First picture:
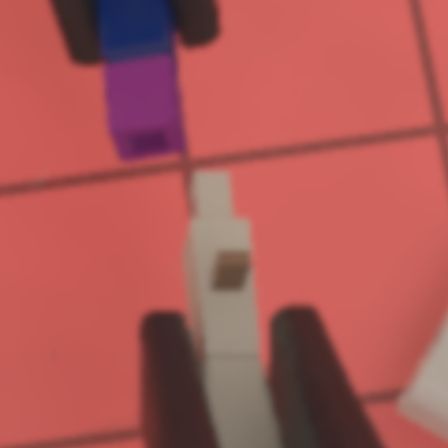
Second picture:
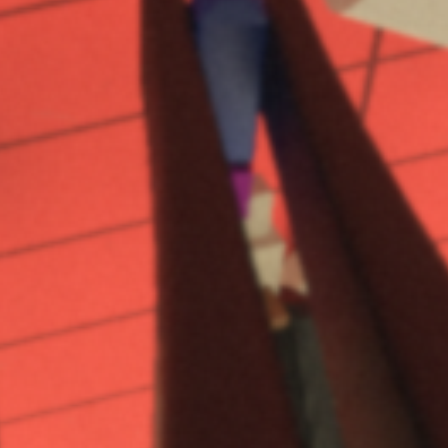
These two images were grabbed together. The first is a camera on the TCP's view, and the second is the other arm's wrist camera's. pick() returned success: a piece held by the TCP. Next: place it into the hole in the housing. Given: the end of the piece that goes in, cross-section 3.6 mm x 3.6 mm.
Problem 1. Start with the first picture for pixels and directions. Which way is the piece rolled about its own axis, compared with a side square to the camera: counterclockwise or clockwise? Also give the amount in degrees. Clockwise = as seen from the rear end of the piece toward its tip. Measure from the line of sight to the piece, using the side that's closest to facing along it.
Unclear from this view: probably between 42° clockwise and 7° counterclockwise. A closer look or another angle would help.
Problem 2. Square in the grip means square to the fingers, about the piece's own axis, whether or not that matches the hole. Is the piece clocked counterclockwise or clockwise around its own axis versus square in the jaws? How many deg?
Unclear from this view: somewhere between 28° clockwise and 6° counterclockwise. I'd look again from closer, or from another side.
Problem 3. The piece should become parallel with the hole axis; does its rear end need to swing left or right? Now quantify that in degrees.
0°
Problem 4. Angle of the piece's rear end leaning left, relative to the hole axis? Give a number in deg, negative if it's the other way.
0
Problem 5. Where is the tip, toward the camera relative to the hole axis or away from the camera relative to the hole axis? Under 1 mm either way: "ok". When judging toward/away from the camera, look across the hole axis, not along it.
away
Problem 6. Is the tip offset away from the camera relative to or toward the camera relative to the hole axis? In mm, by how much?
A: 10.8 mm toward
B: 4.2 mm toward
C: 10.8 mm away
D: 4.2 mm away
D
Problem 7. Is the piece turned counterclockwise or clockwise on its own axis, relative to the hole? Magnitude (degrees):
Hard to tell from this view: somewhere between 41° clockwise and 7° clockwise. I'd look again from closer, or from another side.
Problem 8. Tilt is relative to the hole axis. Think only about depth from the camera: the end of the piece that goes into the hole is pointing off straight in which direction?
Away from the camera
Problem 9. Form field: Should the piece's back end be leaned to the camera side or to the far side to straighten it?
The back end should be leaned 2° to the far side.
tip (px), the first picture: x=209, y=179
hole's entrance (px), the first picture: x=148, y=142
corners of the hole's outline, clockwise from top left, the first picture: x=127, y=136, x=163, y=130, x=169, y=148, x=133, y=154
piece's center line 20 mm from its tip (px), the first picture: x=226, y=347
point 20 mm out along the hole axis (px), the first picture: x=164, y=312
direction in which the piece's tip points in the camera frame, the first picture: [-0.05, -0.88, 0.48]
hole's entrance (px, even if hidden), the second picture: x=212, y=199
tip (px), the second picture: x=253, y=185
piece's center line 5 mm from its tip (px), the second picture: x=250, y=215
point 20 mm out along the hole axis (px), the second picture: x=203, y=314
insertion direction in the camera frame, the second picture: [-0.02, -0.79, -0.62]
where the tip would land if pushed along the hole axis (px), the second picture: x=255, y=168
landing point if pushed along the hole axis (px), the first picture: x=206, y=157
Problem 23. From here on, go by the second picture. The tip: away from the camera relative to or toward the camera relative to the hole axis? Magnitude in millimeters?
5.8 mm away
